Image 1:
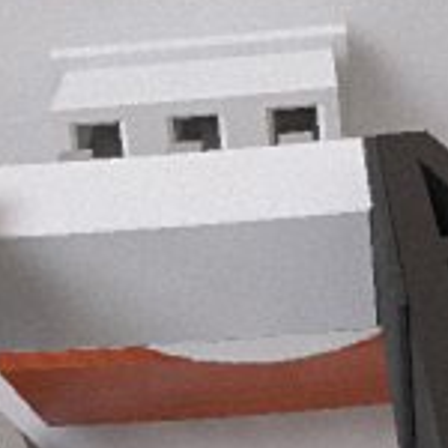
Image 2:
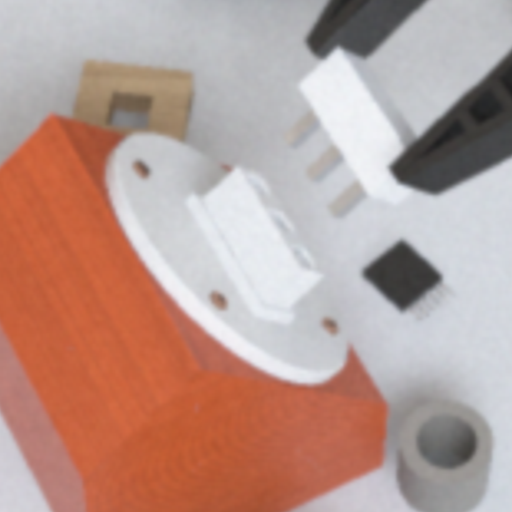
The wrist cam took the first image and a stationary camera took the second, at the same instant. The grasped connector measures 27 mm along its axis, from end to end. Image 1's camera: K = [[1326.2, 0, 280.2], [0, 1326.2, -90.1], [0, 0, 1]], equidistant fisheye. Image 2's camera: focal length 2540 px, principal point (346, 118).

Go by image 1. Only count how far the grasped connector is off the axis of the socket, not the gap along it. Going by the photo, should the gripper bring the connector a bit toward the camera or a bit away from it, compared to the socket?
A bit away from the camera, 5 mm.

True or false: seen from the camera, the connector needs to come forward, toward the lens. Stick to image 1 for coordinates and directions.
False
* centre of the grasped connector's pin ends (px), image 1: (186, 157)
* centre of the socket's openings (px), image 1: (197, 140)
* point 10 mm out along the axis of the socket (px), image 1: (193, 174)
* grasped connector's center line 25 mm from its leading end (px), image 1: (172, 274)
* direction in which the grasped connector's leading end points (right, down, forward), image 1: [-0.01, -0.26, 0.97]
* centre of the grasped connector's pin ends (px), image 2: (311, 177)
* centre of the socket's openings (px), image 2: (280, 220)
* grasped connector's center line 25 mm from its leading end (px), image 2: (382, 112)
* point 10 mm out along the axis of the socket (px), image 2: (307, 194)
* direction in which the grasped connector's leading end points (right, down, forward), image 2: [-0.70, 0.65, 0.29]
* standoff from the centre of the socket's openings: 15 mm
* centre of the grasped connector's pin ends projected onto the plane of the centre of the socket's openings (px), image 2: (270, 216)
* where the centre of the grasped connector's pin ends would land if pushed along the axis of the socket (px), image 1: (193, 104)

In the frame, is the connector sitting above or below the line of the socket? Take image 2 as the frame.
Above

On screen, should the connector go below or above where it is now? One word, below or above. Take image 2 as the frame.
below
